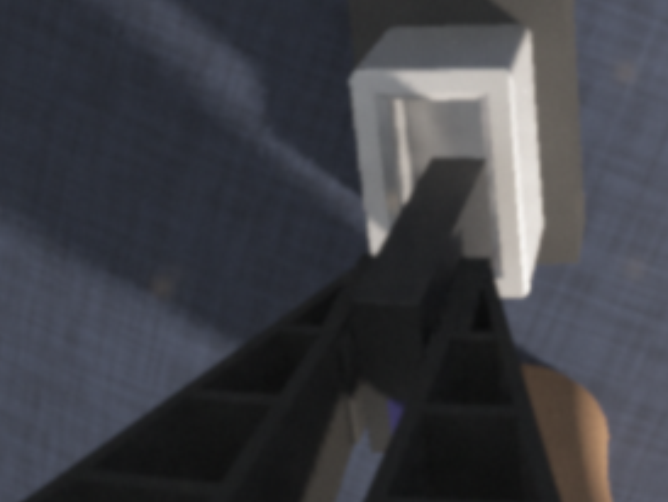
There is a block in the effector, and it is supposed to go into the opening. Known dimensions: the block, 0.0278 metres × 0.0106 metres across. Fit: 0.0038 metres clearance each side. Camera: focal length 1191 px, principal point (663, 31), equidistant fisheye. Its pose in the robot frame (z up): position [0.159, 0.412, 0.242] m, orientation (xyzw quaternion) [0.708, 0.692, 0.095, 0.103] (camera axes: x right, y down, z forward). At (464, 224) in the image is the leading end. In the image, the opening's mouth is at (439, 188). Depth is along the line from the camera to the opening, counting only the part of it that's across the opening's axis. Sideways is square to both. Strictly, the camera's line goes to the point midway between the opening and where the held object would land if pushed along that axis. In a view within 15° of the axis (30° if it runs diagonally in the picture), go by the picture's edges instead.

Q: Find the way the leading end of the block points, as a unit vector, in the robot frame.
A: [0.00, 0.03, -1.00]
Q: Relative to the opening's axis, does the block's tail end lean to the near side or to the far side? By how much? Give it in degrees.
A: 0.8° to the far side
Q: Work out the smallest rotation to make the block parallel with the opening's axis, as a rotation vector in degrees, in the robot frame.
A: [-2, 0, 0]
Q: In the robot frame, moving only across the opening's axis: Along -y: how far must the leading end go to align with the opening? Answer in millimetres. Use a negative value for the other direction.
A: +5.3
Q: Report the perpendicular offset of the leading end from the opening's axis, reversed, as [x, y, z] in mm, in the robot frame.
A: [-5.2, -5.3, 0.0]
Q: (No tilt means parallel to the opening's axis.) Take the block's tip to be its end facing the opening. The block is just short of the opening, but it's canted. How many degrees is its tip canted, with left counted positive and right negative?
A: -1.7°
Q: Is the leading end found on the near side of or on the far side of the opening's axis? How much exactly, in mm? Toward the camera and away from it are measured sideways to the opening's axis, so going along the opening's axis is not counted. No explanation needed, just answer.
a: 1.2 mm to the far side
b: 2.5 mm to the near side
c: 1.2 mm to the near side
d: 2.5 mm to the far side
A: d
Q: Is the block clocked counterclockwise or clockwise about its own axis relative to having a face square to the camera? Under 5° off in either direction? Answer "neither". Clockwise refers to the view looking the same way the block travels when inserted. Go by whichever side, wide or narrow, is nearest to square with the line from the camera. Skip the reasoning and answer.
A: counterclockwise
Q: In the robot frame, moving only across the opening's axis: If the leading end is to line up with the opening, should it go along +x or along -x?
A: -x
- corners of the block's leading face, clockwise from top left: (432, 156), (487, 157), (495, 288), (442, 286)
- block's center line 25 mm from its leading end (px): (436, 285)
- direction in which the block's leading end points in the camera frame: [0.04, -0.28, 0.96]
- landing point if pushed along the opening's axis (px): (468, 213)
